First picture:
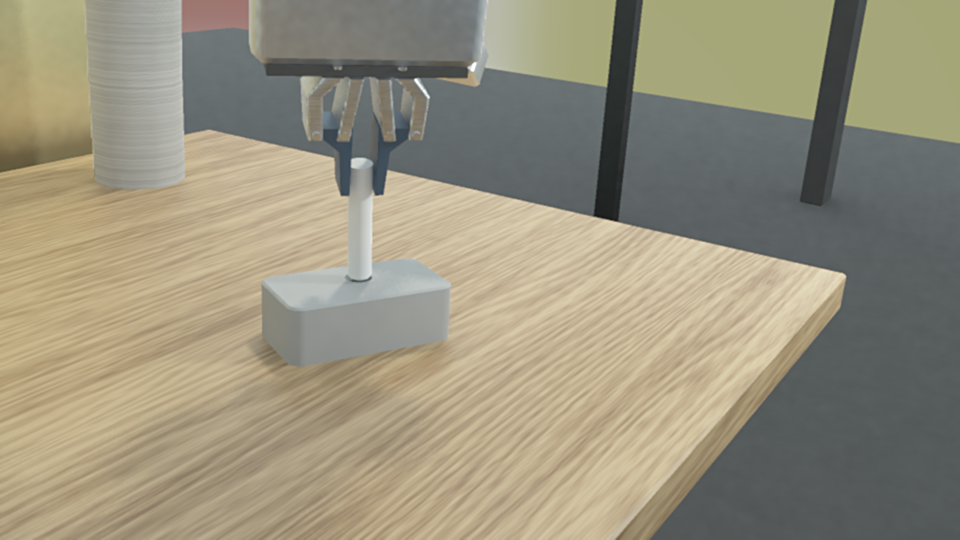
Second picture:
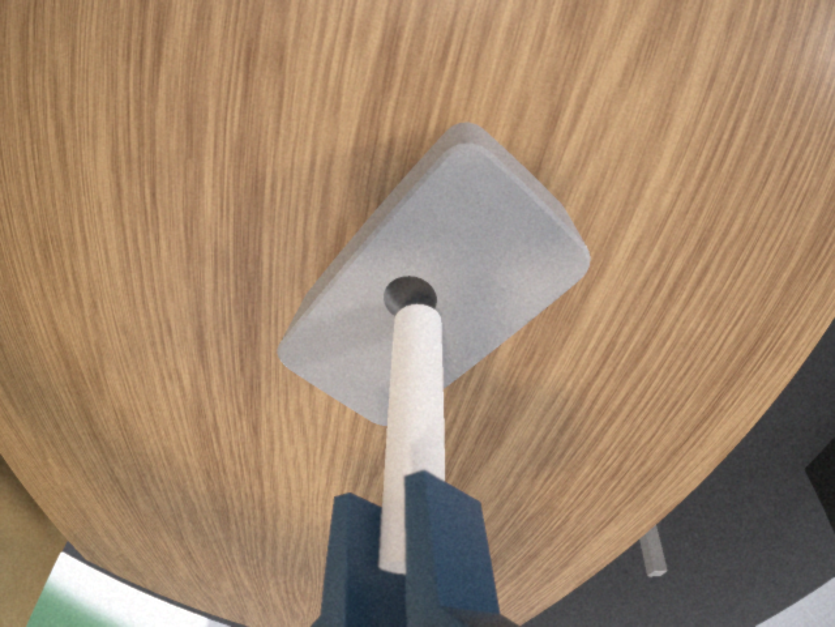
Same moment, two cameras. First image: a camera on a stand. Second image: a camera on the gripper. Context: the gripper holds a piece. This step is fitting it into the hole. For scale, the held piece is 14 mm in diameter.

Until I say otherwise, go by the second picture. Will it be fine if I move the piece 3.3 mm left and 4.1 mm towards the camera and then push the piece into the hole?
No. Tilt the piece's tail end 5° left and 10° towards the camera, pivoting on its tip. Then make that move, and guide it straight in.
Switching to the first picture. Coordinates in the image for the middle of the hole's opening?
(358, 277)
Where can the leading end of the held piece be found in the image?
(359, 274)
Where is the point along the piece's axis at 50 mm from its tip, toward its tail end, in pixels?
(359, 199)
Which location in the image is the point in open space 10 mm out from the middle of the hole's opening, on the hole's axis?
(358, 261)
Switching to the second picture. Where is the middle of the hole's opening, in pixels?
(410, 299)
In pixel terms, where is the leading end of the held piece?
(417, 319)
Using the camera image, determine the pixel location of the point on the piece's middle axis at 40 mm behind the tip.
(415, 436)
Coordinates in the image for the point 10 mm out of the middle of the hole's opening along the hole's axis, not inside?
(406, 318)
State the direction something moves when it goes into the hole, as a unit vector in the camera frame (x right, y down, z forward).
[0.09, -0.56, 0.82]
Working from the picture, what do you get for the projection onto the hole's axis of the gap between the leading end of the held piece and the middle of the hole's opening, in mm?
3.7 mm
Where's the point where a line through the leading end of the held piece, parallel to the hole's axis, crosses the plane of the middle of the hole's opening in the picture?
(418, 312)
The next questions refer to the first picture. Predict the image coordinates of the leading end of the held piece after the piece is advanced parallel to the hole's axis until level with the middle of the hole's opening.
(359, 280)
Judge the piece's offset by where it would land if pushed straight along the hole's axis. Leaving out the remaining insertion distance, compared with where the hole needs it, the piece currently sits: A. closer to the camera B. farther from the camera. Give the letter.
A
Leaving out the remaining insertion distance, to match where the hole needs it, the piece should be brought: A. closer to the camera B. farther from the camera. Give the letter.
B
